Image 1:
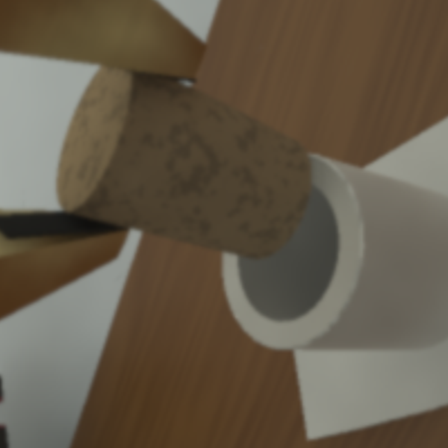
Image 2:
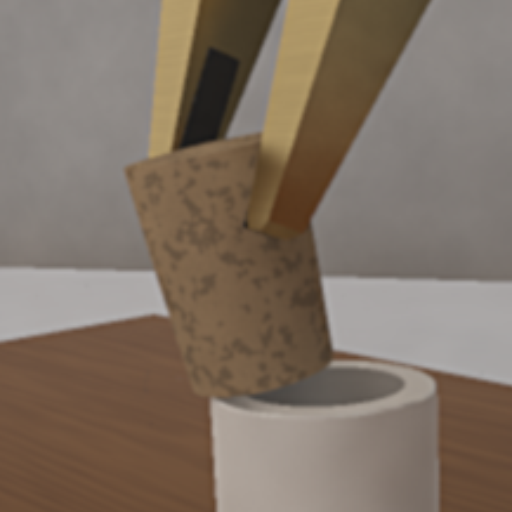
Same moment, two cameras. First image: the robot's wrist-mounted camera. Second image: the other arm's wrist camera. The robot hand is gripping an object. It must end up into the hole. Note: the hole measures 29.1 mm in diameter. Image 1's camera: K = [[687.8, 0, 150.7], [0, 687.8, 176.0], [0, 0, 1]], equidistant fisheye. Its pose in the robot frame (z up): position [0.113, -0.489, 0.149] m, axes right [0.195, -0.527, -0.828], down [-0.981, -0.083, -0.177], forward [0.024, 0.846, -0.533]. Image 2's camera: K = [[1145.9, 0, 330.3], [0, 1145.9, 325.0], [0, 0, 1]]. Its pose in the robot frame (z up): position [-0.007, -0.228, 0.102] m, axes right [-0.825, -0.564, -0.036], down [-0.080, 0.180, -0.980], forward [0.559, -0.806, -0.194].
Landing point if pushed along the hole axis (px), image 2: [264, 385]
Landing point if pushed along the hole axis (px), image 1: [278, 199]
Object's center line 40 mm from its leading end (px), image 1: [93, 132]
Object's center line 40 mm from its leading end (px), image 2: [209, 151]
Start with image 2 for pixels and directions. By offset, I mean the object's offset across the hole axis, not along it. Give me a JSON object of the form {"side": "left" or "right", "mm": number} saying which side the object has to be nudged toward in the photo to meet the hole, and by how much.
{"side": "right", "mm": 11}
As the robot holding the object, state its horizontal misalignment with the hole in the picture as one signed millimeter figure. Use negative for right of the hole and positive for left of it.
+11 mm
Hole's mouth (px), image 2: [323, 385]
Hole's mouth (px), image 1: [284, 250]
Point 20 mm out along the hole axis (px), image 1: [207, 237]
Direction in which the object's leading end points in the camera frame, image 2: [0.22, 0.95, 0.23]
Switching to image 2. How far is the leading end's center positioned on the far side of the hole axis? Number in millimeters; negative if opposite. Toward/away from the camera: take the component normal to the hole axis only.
+2
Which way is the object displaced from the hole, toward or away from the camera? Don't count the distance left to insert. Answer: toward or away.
away
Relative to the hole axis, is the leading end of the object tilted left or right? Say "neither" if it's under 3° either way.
Right
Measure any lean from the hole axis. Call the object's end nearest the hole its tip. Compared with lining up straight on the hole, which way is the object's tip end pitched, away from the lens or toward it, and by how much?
Away from the lens, 2°
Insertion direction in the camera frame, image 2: [0.04, 0.98, 0.19]
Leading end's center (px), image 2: [263, 371]
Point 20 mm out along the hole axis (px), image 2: [319, 274]
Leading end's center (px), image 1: [269, 198]
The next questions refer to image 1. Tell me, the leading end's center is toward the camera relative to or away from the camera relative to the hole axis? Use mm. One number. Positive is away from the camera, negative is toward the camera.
+5
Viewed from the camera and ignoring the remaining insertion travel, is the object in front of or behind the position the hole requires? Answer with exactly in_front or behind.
behind
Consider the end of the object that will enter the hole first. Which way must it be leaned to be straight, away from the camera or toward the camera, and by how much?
Away from the camera, 8°
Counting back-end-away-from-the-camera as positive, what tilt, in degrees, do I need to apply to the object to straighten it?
-8 degrees
